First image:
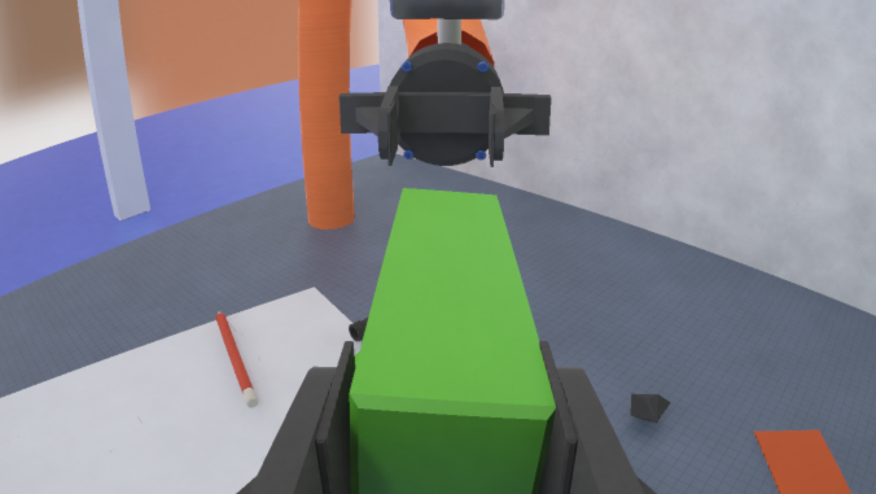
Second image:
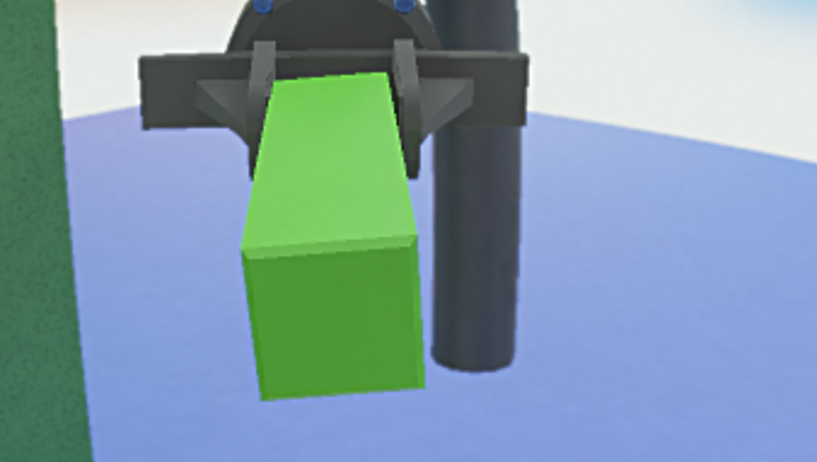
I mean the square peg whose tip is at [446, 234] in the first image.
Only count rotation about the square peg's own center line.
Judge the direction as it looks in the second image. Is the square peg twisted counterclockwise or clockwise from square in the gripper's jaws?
counterclockwise
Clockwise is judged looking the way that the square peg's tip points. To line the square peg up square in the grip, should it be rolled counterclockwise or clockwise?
counterclockwise
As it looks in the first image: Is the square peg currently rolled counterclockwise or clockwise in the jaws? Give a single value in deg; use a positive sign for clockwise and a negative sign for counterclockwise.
+4
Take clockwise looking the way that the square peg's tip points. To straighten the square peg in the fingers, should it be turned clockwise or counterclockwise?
counterclockwise
